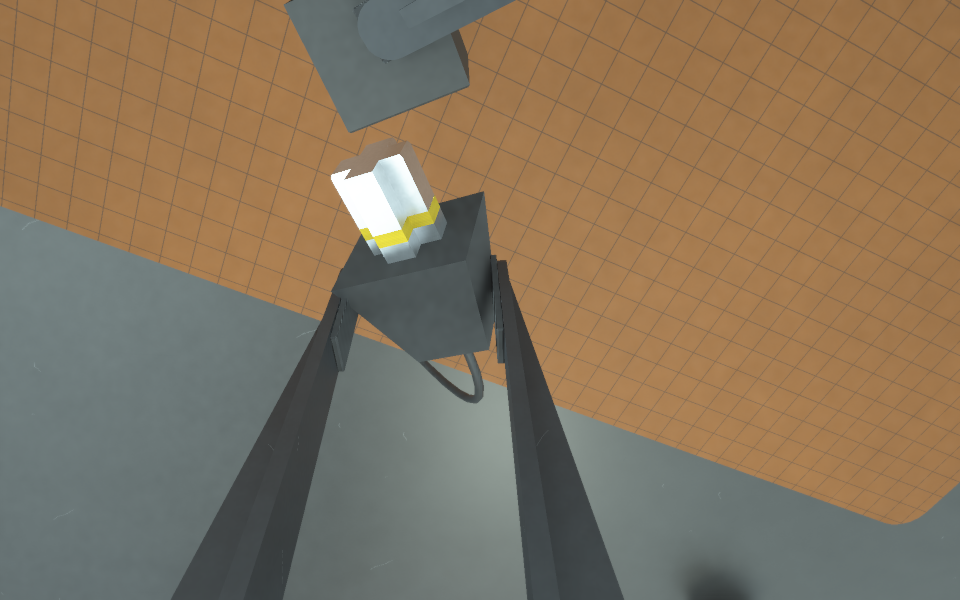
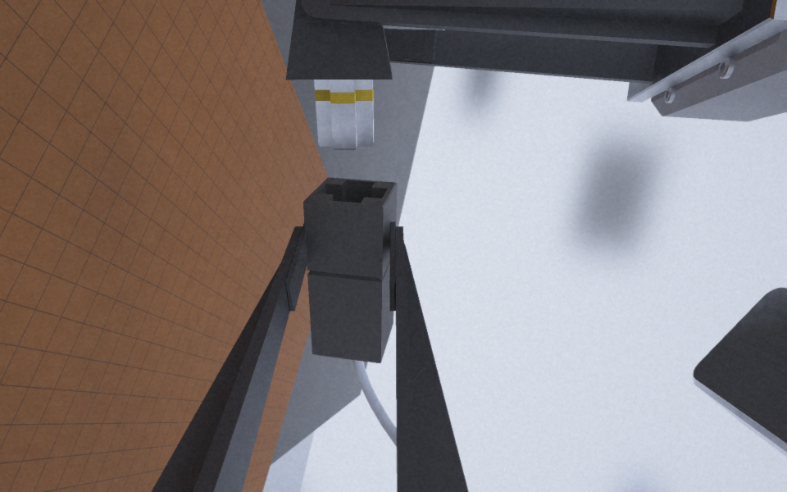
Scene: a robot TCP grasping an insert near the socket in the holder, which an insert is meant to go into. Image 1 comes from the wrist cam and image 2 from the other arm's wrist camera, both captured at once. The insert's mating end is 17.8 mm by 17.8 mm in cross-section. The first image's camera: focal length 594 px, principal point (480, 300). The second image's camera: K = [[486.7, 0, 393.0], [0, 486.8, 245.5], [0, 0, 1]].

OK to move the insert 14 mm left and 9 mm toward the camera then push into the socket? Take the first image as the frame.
No. That move goes the wrong way. Roll the insert 11° clockwise, as seen from its rear end. Shift the insert 14 mm right and 9 mm toward the camera. Then slide it straight in.
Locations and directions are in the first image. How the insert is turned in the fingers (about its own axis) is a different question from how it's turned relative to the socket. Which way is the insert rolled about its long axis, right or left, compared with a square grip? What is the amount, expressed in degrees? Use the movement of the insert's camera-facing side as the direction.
10° left
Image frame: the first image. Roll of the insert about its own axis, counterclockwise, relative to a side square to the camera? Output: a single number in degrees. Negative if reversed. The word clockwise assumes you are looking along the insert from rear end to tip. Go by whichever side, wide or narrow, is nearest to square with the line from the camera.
27
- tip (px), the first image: (369, 157)
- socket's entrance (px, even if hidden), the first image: (413, 92)
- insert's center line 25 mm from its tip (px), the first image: (415, 249)
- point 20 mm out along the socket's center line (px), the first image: (451, 181)
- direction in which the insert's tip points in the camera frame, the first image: [-0.35, -0.75, -0.56]
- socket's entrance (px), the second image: (352, 190)
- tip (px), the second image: (346, 144)
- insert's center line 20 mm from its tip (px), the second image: (344, 80)
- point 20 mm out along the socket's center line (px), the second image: (351, 125)
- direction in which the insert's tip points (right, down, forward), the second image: [0.00, 0.91, 0.42]
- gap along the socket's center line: 11 mm
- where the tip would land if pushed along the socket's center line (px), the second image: (347, 174)
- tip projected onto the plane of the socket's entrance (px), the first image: (346, 112)
